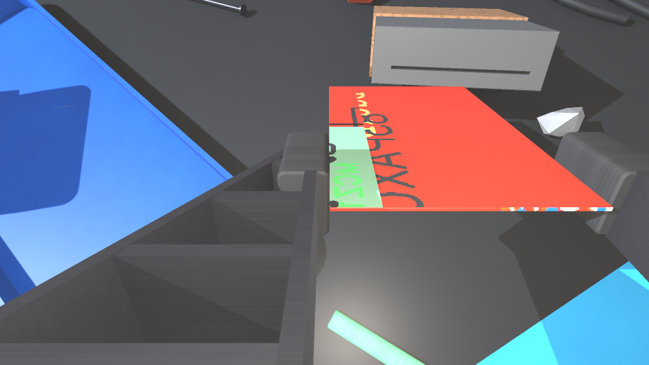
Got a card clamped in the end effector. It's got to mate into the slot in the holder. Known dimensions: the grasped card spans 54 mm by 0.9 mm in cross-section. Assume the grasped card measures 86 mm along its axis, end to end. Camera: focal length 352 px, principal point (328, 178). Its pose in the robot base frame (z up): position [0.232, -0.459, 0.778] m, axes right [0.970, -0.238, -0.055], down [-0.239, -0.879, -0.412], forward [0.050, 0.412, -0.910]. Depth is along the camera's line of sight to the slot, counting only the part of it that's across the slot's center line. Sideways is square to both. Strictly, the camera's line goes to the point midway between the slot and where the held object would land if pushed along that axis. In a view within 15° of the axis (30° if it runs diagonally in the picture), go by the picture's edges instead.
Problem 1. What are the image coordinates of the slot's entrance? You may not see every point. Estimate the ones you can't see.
(459, 70)
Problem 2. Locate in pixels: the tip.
(396, 87)
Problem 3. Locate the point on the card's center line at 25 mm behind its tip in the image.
(408, 107)
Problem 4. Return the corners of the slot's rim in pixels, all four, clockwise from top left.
(394, 66), (528, 71), (527, 74), (393, 69)
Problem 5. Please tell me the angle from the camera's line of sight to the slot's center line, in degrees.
18
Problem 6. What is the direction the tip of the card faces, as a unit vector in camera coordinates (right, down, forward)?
[0.00, -0.50, 0.87]
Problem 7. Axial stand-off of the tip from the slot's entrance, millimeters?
6 mm
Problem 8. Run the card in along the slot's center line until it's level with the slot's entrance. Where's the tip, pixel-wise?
(395, 83)
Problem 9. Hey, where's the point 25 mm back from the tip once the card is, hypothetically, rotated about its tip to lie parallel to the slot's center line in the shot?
(399, 107)
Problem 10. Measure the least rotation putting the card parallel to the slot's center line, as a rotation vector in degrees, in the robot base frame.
[-1, -4, -5]
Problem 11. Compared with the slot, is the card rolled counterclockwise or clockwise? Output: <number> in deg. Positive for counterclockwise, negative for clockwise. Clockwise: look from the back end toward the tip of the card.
1
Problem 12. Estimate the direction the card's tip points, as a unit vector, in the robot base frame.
[0.16, 0.79, -0.58]
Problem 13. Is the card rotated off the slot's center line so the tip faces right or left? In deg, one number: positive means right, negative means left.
-6
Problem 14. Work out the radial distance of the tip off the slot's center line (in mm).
26
